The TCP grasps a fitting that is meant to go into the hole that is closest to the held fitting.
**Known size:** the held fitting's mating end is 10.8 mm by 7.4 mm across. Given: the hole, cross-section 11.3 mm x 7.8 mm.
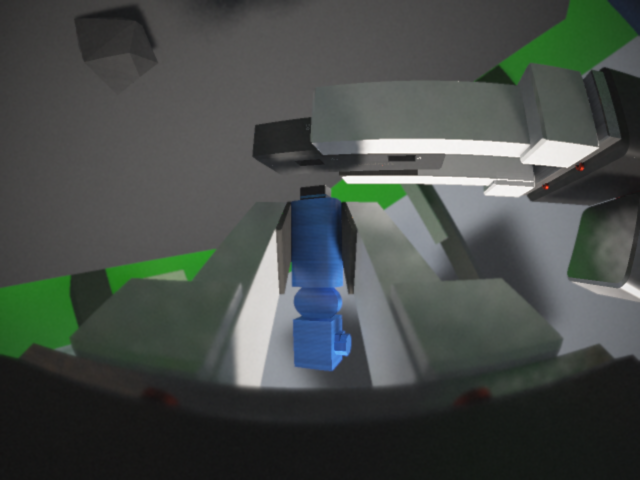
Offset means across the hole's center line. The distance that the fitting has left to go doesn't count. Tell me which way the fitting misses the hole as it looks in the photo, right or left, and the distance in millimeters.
Right, 2.8 millimeters
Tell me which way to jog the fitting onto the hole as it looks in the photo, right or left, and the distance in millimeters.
Left, 2.8 millimeters
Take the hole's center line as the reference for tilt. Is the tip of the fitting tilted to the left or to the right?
The tip is tilted to the left.
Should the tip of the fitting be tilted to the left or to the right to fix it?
The tip should be tilted to the right.
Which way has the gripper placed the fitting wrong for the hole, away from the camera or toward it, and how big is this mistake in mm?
Toward the camera, 3.3 mm.
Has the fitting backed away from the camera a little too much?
No
